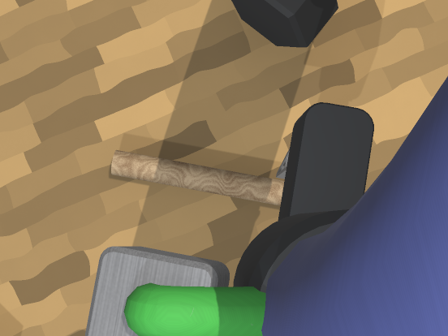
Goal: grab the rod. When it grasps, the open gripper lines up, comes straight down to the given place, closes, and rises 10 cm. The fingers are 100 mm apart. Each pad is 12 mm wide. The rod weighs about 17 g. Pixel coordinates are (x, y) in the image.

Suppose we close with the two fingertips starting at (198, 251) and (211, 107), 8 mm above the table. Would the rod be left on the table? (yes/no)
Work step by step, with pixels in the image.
Way in: clear.
The fingers overlap it by 10 mm from their tips.
Width at the pads: 18 mm
Once gripped, the pads press on it head-on.
Weight: about 17 g
Center of mass: (202, 178), 2 mm horizontally from the middle of where it's gripped
The pads can hold that.
Answer: no
